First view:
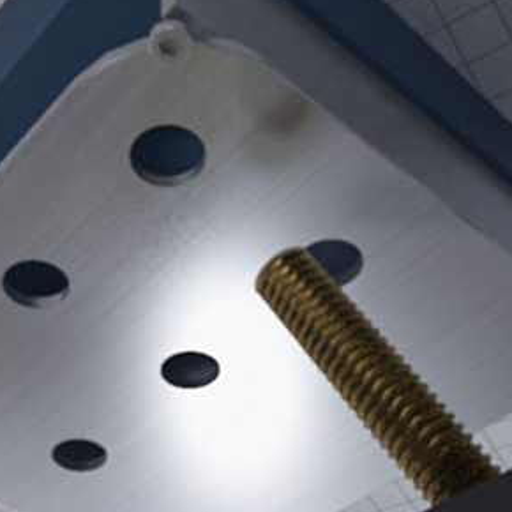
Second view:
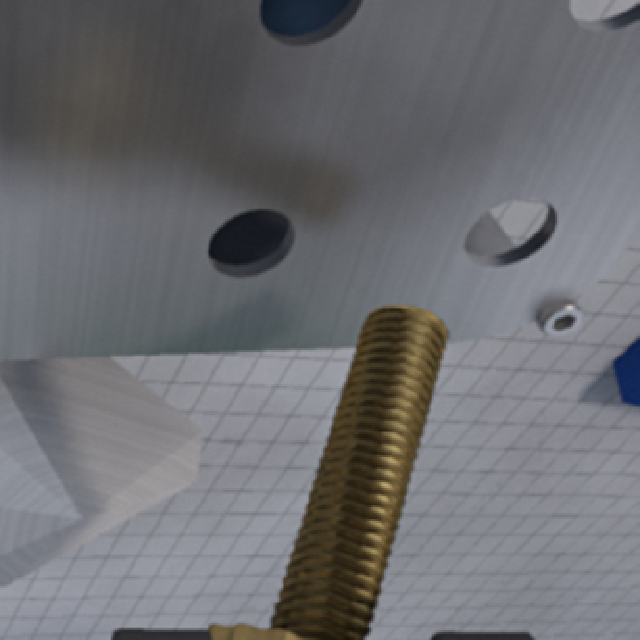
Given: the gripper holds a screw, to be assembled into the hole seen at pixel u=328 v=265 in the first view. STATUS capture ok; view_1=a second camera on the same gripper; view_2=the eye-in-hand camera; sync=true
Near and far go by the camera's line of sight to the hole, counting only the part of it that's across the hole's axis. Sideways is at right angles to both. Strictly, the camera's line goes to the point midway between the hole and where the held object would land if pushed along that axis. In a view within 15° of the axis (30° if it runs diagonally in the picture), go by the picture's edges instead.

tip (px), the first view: (279, 269)
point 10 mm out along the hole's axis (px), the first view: (336, 308)
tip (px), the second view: (405, 327)
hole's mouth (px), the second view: (251, 244)
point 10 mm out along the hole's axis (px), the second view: (272, 290)
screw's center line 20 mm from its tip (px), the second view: (369, 454)
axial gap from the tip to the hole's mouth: 1.47 cm
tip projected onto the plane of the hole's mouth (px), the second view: (365, 257)
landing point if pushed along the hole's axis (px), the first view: (271, 205)

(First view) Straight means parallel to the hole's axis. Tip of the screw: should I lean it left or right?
Right.

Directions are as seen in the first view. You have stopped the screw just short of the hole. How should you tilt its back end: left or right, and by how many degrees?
Left, 28°

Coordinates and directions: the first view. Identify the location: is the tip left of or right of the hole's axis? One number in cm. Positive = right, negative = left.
-0.74

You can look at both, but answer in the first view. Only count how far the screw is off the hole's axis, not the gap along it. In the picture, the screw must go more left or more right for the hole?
More right

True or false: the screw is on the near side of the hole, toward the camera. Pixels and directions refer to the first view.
True

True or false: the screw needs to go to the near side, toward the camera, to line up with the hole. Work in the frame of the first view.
False

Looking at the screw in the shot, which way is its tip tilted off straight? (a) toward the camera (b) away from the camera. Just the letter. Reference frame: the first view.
a

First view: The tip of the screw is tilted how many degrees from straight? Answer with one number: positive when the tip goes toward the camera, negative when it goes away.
+15°
